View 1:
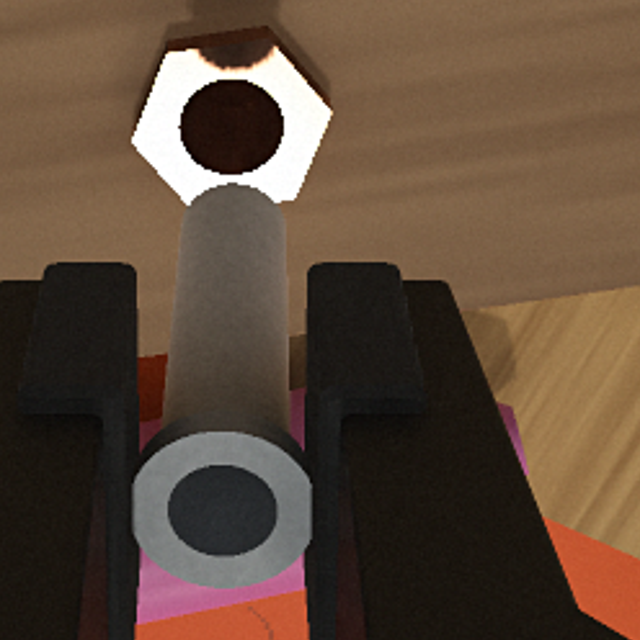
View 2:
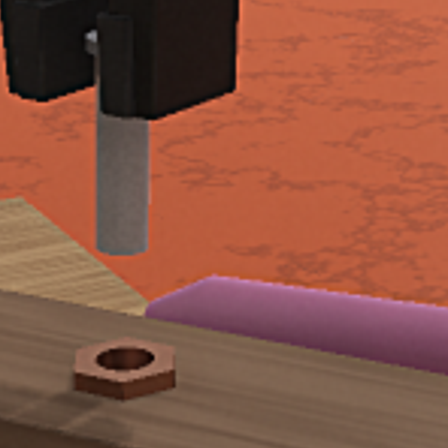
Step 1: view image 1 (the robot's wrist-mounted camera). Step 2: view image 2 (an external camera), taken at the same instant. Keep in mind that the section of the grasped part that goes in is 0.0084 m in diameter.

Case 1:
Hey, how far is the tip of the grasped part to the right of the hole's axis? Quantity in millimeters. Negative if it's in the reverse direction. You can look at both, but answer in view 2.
0.2
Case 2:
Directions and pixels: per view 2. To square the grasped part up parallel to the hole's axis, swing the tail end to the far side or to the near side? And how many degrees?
near side, 1°
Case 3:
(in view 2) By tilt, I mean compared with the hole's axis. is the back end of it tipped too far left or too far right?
right
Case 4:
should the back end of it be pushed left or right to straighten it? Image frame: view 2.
left
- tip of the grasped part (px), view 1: (233, 229)
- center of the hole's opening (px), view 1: (231, 127)
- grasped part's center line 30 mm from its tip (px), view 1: (223, 476)
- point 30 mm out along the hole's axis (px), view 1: (233, 294)
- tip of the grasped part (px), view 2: (121, 247)
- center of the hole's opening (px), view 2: (124, 358)
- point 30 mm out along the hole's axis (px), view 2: (117, 181)
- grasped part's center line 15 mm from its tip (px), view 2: (122, 154)
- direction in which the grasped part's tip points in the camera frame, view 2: [0.00, 0.89, 0.45]
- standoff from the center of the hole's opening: 19.2 mm
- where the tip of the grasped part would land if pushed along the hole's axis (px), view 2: (126, 358)
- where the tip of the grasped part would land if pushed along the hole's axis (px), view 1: (232, 131)
